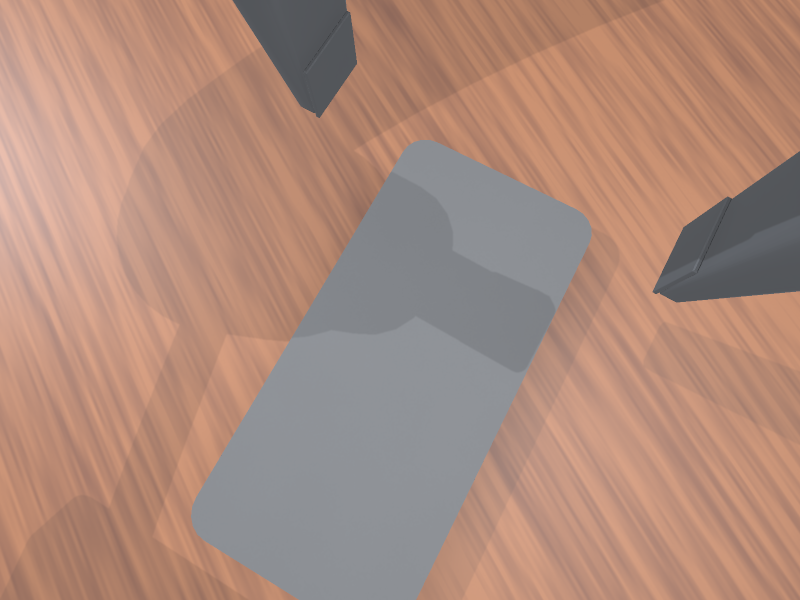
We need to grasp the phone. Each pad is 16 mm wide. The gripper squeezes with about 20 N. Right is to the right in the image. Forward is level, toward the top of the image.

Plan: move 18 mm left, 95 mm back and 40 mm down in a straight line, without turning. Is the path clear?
Yes.
